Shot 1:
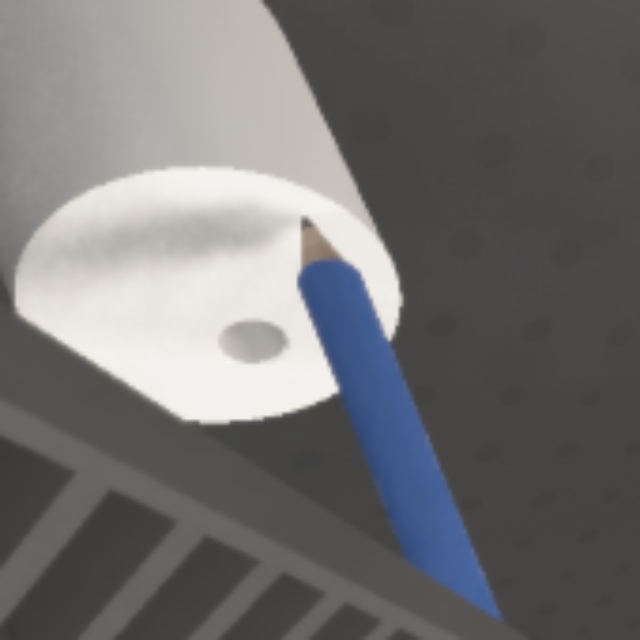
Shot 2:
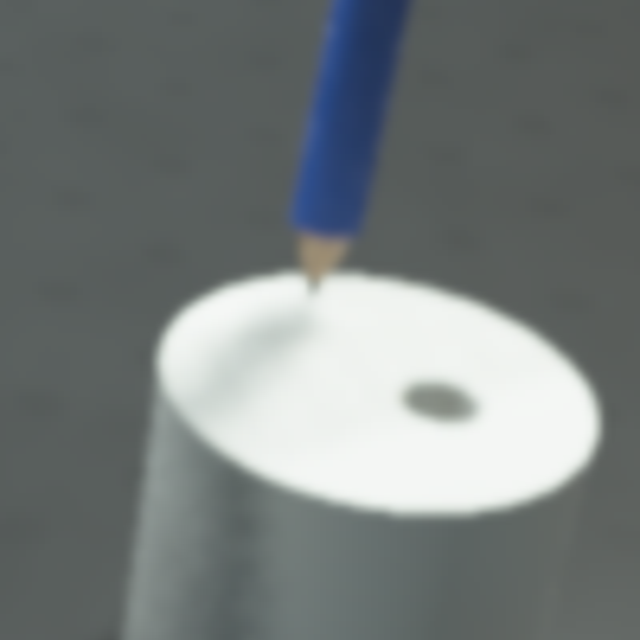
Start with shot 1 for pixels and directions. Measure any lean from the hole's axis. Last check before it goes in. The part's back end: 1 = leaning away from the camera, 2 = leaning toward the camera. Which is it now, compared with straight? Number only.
1

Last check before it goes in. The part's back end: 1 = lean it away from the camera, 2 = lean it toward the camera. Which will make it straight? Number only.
2

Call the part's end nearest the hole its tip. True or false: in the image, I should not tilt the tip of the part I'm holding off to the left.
False

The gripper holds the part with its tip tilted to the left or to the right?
The tip is tilted to the right.

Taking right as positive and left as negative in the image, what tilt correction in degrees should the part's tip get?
-2°

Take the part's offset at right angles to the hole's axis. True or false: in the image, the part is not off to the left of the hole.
True

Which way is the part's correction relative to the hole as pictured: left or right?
Left

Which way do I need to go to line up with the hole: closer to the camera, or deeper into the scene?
Deeper into the scene.

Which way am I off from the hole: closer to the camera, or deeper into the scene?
Closer to the camera.

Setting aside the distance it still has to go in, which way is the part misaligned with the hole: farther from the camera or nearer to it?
Nearer
